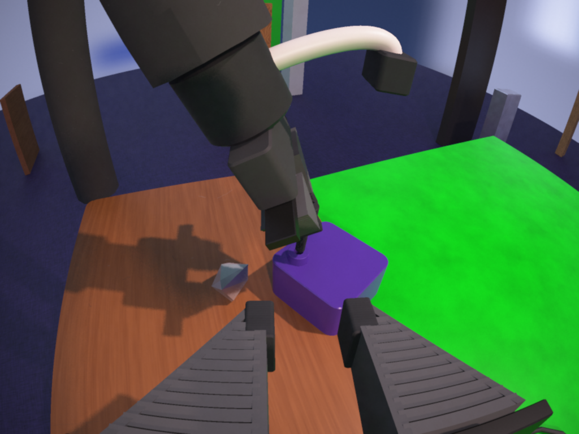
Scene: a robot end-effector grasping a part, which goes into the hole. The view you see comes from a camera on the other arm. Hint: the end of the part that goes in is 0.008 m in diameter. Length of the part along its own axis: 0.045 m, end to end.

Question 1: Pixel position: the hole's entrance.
[298, 251]
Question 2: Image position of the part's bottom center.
[299, 249]
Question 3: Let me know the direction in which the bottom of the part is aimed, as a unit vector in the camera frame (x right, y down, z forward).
[-0.14, 0.77, 0.62]
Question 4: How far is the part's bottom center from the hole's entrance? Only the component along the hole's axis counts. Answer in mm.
8.1 mm
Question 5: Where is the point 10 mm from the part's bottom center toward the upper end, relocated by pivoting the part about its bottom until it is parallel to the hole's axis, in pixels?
[300, 240]
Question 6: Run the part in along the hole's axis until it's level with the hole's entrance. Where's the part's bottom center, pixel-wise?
[299, 256]
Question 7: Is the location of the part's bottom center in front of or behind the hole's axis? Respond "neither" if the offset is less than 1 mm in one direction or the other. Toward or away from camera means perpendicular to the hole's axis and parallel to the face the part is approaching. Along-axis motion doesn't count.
in front
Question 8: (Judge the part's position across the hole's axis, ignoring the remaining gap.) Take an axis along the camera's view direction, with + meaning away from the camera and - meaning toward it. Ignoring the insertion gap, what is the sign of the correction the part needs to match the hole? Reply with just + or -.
+
